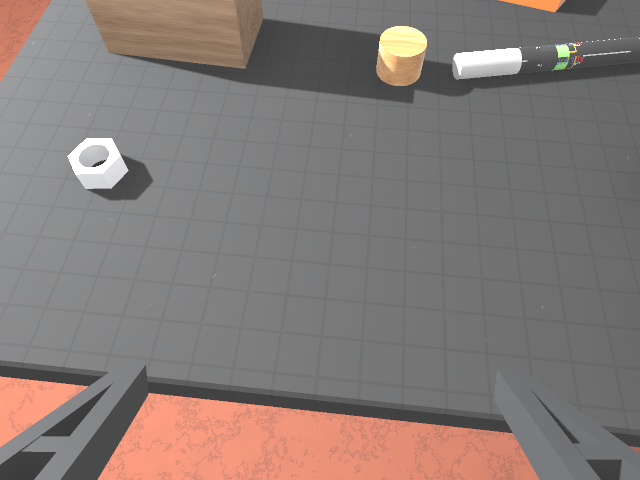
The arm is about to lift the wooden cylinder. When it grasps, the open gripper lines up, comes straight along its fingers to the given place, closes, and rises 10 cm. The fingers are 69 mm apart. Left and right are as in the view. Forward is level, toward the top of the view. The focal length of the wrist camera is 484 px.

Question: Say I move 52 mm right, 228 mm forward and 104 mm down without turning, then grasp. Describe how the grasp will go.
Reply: It slips out as the fingers close.
